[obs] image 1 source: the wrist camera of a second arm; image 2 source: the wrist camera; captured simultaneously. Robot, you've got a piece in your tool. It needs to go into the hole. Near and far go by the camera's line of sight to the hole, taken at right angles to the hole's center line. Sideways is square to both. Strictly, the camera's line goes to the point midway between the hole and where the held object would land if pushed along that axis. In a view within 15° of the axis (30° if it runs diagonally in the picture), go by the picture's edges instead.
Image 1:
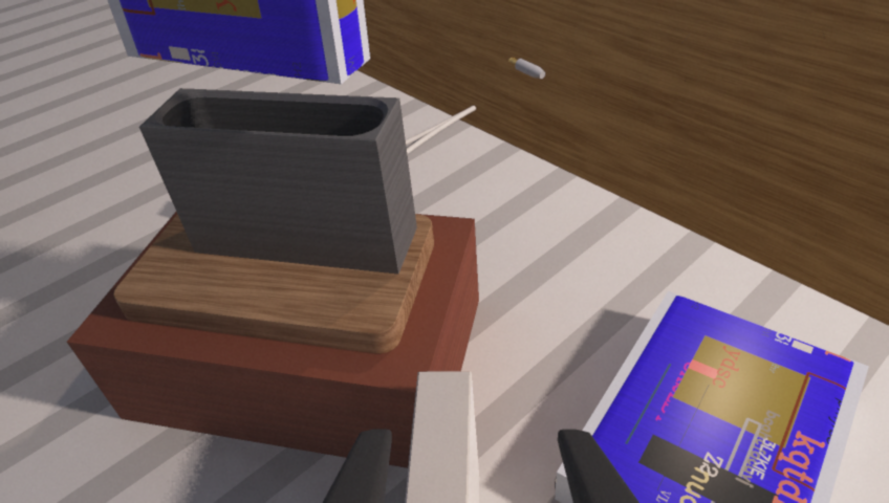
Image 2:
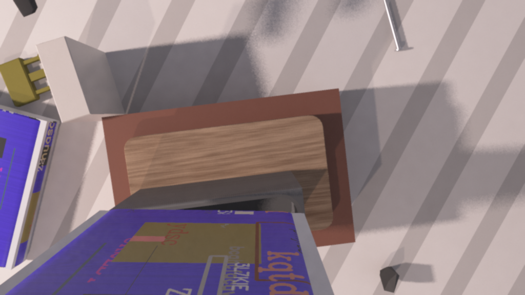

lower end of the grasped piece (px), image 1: [247, 57]
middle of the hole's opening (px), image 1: [269, 111]
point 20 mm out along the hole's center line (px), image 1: [255, 62]
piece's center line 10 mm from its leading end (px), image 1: [240, 29]
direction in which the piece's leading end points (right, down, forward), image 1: [0.04, 0.77, 0.63]
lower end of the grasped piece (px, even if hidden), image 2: [200, 235]
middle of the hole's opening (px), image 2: [208, 231]
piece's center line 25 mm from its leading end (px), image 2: [192, 257]
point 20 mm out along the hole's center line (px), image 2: [203, 243]
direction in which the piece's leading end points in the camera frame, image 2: [-0.01, -0.13, 0.99]
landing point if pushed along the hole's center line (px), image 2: [206, 221]
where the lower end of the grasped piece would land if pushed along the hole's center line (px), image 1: [264, 117]

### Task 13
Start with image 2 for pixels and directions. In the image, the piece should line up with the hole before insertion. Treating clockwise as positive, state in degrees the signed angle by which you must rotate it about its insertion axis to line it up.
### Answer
-7.9°

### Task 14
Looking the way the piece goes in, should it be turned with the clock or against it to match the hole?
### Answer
Against it

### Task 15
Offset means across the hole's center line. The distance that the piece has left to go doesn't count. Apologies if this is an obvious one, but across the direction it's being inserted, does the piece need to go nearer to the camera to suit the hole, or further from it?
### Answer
further

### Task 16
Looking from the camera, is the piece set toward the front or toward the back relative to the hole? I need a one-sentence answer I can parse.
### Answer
It is set toward the front.

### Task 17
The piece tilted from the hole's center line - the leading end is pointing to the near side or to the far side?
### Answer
near side

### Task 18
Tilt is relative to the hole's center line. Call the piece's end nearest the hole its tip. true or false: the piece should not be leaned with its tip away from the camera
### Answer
false
